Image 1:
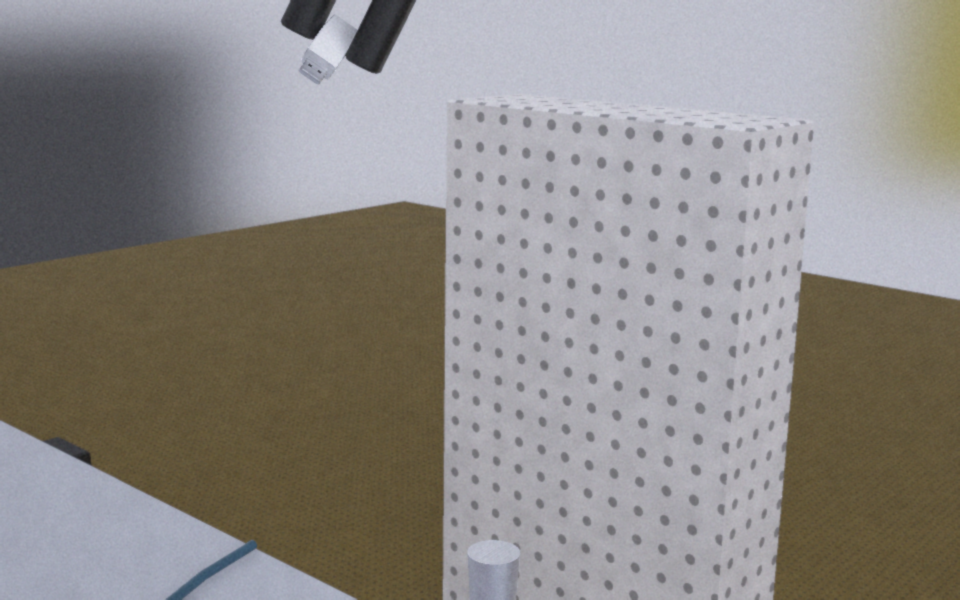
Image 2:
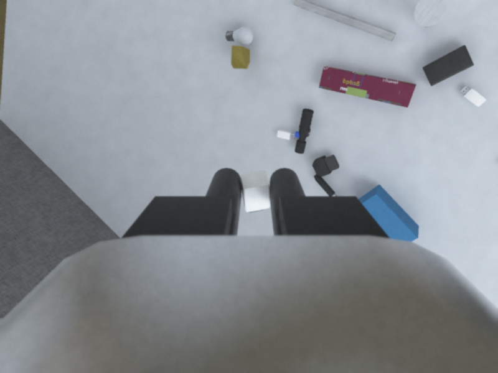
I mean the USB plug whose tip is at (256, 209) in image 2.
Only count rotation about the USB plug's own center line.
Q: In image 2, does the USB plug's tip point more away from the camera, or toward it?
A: Away
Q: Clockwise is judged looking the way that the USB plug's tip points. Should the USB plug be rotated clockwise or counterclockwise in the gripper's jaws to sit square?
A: Clockwise
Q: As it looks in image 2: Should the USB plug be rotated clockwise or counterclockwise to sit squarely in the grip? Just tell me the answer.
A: Clockwise
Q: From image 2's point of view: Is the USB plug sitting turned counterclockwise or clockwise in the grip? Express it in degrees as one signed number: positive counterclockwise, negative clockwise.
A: 11
